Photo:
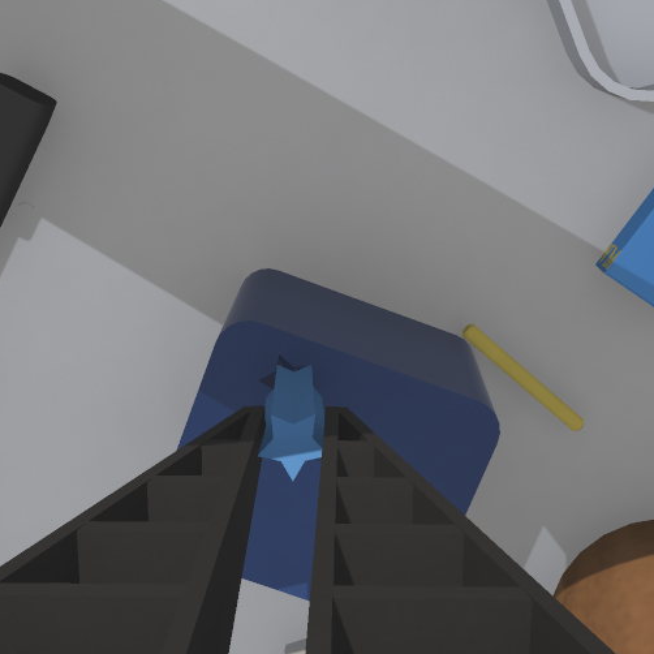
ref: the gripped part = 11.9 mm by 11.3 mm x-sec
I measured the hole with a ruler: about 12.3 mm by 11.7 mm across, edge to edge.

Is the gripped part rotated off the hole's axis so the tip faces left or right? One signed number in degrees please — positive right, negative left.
-2

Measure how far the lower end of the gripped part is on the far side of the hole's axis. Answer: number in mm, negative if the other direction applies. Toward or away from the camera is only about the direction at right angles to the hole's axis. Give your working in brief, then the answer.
Tip at (294, 387), hole at (287, 381)
Gap along the axis ≈ 2.1 mm
Pushed straight in, it lands at (294, 384)
Its miss has a component of 1.3 px farther from the camera
Scale that way ≈ 4.35 px/mm
Offset = 1.3 / 4.35 = 0.3 mm
Final answer: 0.3

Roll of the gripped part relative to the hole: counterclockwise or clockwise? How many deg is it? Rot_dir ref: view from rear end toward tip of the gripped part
Counterclockwise, 20 degrees

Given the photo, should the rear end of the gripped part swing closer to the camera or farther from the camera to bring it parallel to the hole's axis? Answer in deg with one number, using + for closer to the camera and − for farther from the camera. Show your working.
If it were straight, the gripped part would be seen about 22° from end-on
It's seen about 12° from end-on
Its rear end leans 22 - 12 = 10° closer to the camera, so its tip points farther from the camera
Final answer: -10
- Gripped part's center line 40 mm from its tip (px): (293, 436)
